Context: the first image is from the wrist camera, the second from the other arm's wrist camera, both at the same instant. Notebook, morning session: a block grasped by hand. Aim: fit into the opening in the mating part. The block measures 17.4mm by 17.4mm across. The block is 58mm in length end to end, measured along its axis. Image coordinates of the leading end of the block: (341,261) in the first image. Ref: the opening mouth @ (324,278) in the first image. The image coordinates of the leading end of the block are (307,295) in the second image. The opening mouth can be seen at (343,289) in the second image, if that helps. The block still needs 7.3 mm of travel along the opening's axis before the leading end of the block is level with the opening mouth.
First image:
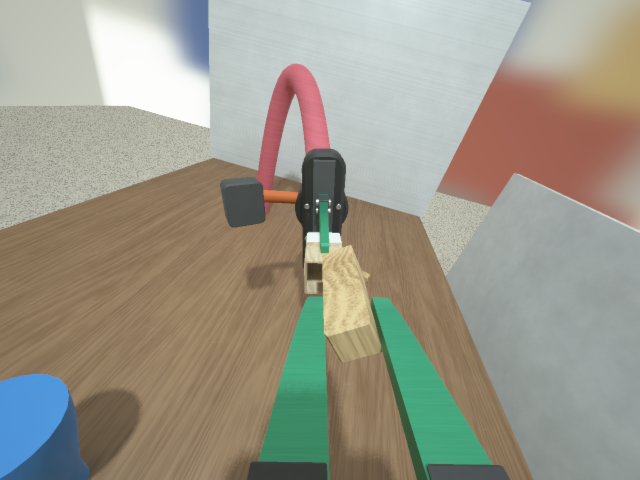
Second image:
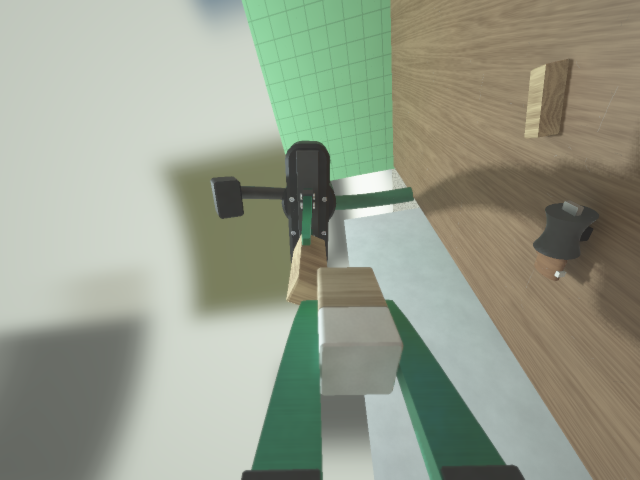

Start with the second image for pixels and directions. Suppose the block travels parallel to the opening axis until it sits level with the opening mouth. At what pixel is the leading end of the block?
(307,305)
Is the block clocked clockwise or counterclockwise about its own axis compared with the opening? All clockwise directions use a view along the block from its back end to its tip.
counterclockwise
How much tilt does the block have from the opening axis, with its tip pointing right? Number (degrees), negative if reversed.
0
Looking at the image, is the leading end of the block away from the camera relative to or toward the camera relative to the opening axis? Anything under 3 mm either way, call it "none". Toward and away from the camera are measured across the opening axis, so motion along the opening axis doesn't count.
away
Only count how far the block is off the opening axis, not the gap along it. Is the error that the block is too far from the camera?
Yes
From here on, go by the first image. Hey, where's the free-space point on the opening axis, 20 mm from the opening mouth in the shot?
(325,299)
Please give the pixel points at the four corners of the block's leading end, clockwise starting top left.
(324,255), (349,245), (358,267), (333,275)
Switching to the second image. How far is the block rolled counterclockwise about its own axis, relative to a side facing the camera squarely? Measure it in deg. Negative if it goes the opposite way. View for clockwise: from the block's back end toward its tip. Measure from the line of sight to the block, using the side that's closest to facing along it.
22
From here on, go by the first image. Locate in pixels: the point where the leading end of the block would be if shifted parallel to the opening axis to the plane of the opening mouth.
(340,254)
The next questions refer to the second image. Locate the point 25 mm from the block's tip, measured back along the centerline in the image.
(308,269)
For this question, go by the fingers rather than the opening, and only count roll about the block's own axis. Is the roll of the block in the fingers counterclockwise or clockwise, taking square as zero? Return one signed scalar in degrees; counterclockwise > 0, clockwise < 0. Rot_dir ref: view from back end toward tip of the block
24
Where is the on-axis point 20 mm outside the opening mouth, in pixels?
(339,267)
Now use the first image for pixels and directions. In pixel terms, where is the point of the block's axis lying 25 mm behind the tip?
(345,288)
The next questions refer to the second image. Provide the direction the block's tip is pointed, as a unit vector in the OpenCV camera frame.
[0.02, 0.45, -0.89]
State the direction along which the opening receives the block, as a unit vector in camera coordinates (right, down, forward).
[0.02, 0.45, -0.89]
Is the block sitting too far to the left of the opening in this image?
Yes
